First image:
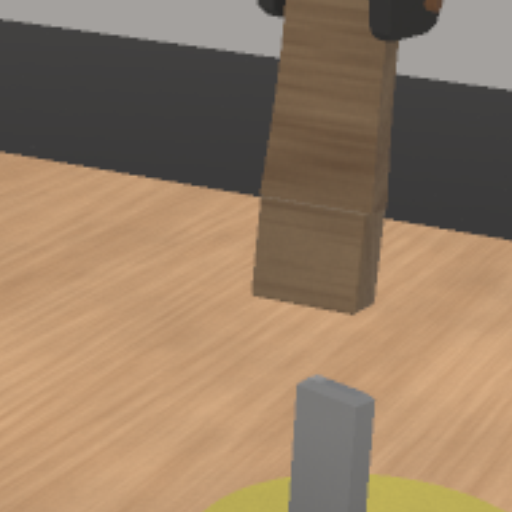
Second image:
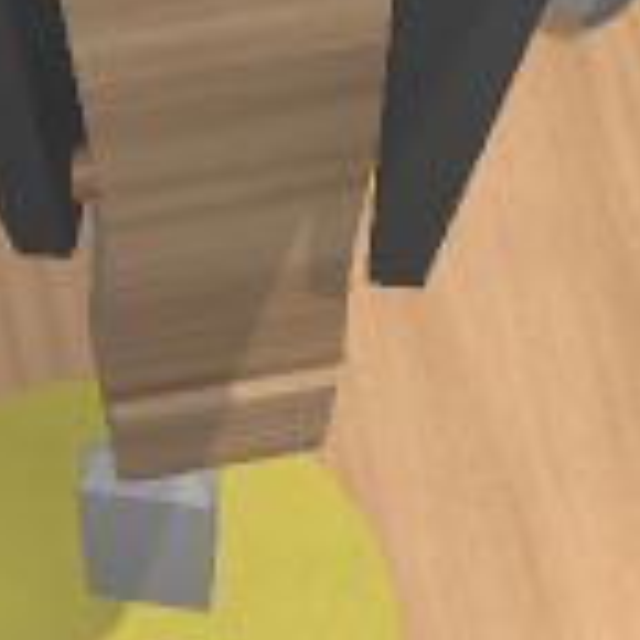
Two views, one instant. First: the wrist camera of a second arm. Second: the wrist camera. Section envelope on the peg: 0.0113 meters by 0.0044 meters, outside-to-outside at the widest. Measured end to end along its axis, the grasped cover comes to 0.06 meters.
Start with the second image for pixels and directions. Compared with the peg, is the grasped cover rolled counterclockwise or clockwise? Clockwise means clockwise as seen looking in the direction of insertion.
Counterclockwise
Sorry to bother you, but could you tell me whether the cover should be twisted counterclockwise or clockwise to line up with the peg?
Clockwise
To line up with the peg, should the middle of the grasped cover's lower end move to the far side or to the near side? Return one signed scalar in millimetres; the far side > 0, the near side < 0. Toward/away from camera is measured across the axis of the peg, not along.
0.6
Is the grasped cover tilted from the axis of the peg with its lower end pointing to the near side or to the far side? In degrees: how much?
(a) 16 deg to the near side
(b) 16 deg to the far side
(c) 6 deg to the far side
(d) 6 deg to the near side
c
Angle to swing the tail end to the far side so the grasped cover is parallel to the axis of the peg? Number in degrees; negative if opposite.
6
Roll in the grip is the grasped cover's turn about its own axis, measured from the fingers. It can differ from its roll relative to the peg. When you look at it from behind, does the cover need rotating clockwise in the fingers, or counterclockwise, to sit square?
clockwise
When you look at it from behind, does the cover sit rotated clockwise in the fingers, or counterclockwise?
counterclockwise
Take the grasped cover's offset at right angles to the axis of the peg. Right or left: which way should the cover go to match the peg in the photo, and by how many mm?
Left, 5.2 mm
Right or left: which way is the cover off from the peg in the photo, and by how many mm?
Right, 5.2 mm
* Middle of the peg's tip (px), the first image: (336, 385)
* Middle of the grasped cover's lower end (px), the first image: (312, 300)
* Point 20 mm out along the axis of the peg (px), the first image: (345, 254)
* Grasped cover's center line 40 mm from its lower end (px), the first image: (342, 23)
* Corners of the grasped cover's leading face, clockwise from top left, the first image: (249, 295), (273, 285), (375, 304), (354, 315)
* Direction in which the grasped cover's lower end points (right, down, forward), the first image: [-0.10, 0.97, 0.23]
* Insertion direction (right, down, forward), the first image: [-0.06, 0.94, 0.32]
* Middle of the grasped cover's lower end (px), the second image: (210, 412)
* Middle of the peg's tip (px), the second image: (146, 468)
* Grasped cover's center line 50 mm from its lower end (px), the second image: (230, 102)
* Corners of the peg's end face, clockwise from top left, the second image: (93, 449), (203, 464), (199, 488), (88, 473)
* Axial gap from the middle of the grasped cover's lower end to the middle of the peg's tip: 11.7 mm
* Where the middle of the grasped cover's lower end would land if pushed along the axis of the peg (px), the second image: (210, 473)
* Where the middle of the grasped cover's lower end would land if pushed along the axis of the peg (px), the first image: (307, 375)
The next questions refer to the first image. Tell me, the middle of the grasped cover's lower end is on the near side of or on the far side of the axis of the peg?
Far side
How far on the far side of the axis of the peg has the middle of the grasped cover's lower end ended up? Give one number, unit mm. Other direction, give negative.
3.1
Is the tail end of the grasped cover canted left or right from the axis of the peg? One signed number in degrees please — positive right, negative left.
2
